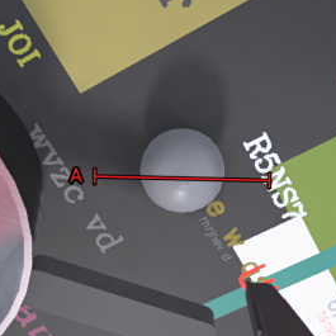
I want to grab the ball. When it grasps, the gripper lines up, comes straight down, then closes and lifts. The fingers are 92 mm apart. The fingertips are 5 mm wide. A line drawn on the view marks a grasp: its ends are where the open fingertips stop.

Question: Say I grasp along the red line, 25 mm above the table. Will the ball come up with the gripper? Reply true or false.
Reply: true
